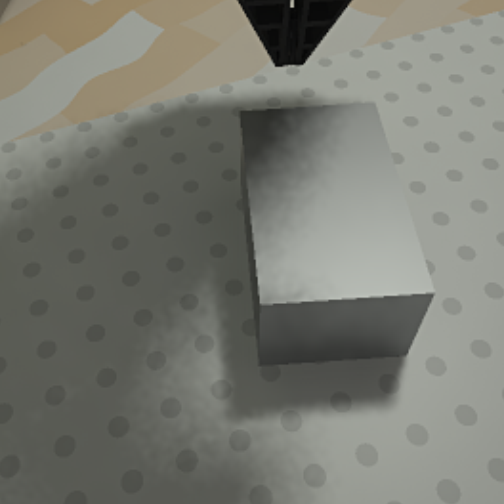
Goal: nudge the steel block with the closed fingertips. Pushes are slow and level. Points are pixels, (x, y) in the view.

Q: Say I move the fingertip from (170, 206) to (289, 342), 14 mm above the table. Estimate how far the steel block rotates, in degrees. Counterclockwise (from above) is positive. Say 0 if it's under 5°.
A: 23
